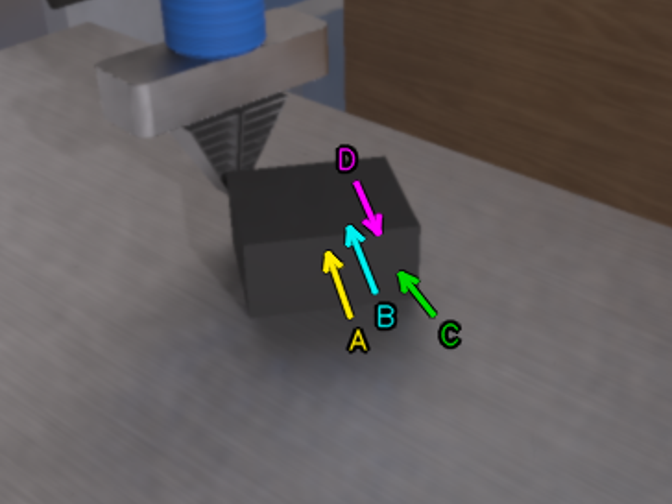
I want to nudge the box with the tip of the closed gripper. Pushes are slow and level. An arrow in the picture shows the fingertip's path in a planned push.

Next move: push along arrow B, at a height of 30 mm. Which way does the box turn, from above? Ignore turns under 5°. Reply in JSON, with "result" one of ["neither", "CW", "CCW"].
{"result": "CCW"}

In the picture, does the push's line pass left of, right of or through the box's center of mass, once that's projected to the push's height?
Right of it

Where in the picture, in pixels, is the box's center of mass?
(320, 233)

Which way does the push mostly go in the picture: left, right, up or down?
up

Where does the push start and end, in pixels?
From (375, 291) to (349, 228)
